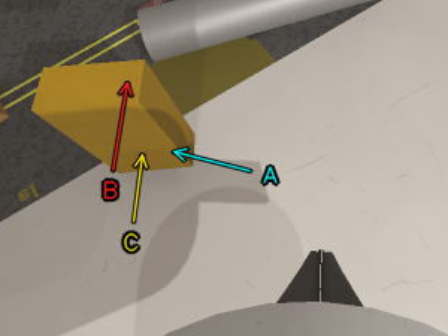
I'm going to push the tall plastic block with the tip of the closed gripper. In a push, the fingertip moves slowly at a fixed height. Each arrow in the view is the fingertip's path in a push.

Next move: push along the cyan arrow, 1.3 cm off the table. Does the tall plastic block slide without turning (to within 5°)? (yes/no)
yes
